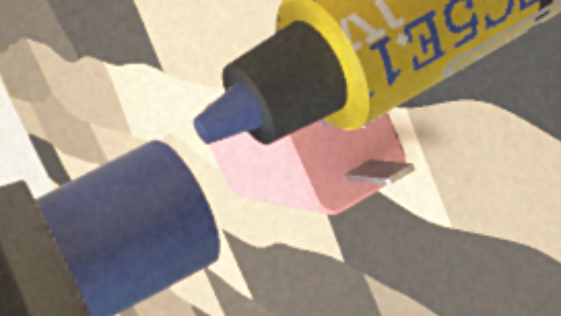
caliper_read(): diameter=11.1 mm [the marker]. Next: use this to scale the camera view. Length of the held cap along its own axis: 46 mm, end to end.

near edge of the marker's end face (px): x=205, y=128
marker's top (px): x=200, y=131

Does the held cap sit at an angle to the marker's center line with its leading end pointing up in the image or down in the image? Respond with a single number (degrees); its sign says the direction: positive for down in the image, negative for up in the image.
2
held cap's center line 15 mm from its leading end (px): x=70, y=259
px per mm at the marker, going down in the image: 9.2

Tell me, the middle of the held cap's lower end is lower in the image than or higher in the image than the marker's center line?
lower

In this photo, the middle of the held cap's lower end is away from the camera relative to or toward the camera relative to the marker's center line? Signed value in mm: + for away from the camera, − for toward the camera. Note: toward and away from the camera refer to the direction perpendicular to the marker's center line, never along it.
6.4
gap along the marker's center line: 3.6 mm

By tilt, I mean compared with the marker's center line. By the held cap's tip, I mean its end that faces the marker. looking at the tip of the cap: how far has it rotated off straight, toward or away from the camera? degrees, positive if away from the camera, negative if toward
+2°

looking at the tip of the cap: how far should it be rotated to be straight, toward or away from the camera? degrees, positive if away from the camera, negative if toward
-2°
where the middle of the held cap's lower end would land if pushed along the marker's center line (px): x=211, y=185
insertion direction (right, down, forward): [0.86, -0.49, 0.10]
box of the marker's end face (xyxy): [192, 117, 209, 144]
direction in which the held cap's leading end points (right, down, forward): [0.88, -0.46, 0.13]
